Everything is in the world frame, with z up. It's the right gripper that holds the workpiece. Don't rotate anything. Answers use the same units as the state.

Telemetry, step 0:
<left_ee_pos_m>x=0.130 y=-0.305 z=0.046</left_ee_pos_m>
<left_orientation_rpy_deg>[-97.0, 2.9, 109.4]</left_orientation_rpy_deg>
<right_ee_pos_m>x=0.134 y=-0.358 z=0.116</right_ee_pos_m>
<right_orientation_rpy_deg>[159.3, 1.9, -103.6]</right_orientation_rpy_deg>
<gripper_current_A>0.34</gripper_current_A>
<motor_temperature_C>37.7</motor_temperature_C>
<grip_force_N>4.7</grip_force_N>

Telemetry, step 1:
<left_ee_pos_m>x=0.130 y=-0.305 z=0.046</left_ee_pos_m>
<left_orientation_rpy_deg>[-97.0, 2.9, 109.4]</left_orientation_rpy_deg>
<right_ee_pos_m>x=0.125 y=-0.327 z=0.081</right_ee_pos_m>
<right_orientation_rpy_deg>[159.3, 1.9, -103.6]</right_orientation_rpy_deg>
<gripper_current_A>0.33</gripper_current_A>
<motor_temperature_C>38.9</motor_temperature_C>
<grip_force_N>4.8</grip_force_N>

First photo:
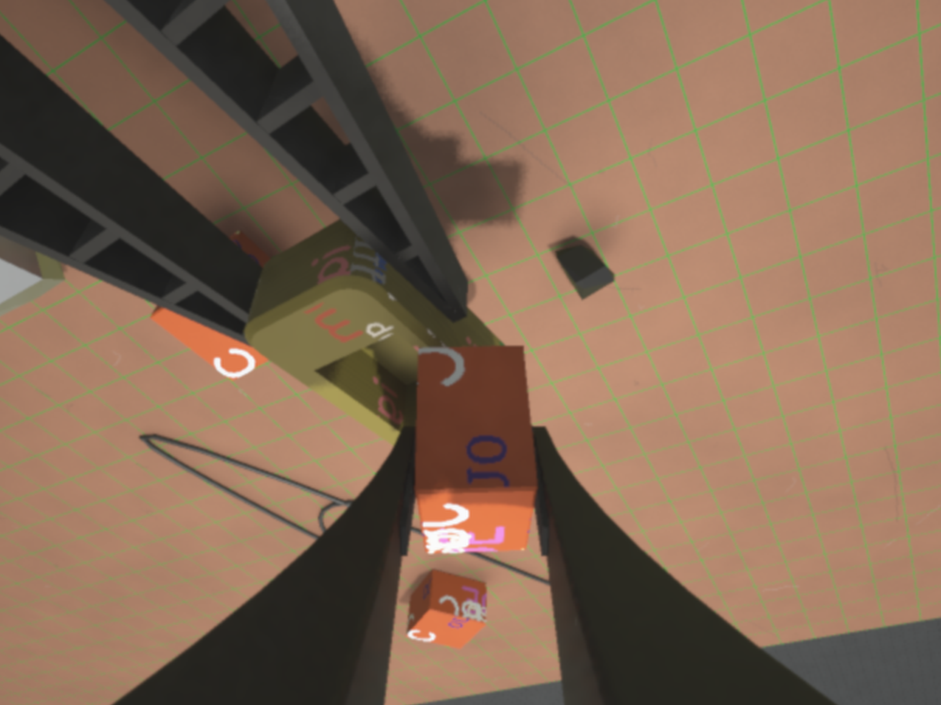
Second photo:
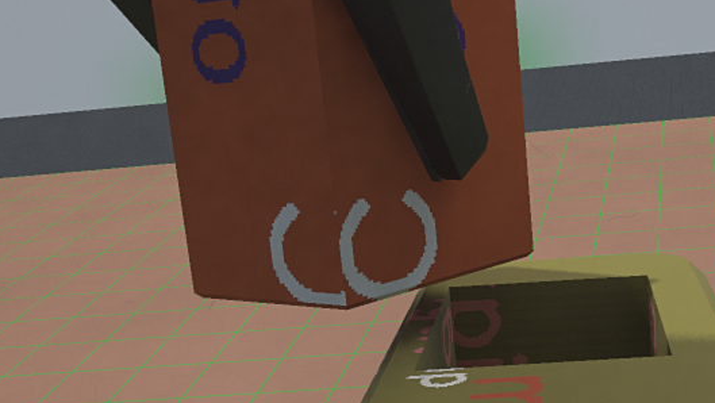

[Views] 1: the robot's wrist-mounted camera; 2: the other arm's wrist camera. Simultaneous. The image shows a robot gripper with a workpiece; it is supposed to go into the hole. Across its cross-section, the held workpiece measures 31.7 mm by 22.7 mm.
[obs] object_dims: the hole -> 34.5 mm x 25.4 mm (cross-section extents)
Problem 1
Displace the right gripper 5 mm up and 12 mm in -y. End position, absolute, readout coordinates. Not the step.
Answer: x=0.125 y=-0.339 z=0.086
